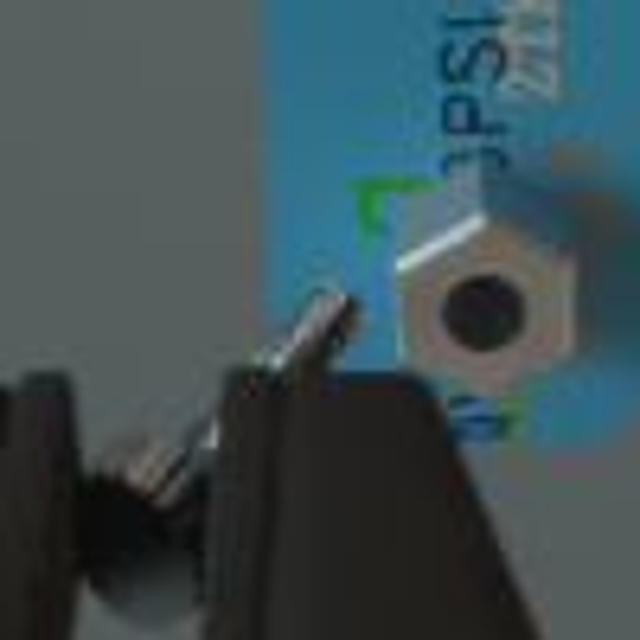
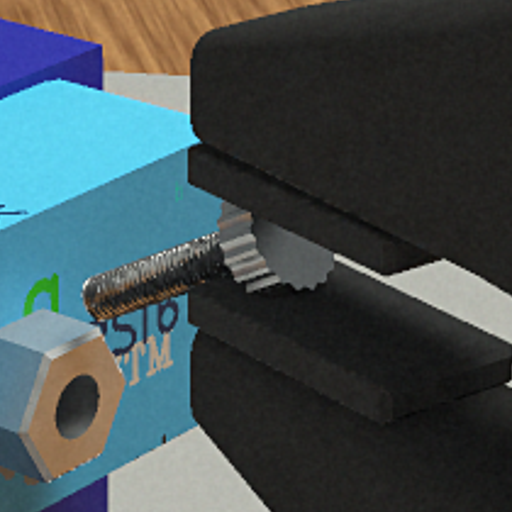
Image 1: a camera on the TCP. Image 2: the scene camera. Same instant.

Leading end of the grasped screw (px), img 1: (339, 307)
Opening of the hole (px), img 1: (484, 313)
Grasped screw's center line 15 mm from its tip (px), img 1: (158, 517)
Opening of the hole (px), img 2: (77, 406)
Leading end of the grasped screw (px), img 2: (98, 299)
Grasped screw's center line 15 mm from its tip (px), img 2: (267, 239)
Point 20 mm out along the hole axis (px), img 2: (335, 498)
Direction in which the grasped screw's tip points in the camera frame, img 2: [-0.61, 0.24, 0.75]
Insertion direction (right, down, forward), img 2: [-0.72, -0.24, 0.65]
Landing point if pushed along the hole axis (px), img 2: (88, 296)
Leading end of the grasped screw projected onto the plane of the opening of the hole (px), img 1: (339, 296)

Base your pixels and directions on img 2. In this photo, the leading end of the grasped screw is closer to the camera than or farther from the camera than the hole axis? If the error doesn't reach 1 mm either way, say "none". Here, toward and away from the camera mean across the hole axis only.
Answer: Closer

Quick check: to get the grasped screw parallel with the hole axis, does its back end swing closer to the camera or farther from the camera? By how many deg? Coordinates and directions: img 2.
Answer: Farther, 16 degrees

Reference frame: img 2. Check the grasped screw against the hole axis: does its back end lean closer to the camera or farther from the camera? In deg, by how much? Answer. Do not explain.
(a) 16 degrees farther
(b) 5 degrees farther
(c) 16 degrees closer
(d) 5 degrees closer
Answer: c

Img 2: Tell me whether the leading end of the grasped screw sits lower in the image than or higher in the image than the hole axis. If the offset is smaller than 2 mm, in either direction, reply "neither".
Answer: Higher

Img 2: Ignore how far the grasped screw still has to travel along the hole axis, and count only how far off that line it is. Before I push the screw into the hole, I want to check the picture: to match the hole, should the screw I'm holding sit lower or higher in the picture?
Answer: lower

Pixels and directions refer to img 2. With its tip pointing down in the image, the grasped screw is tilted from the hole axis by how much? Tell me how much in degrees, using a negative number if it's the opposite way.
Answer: 25

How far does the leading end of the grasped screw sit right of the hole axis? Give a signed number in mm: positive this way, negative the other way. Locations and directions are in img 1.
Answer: -7

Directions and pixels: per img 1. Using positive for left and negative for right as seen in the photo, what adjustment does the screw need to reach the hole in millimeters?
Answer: -7 mm
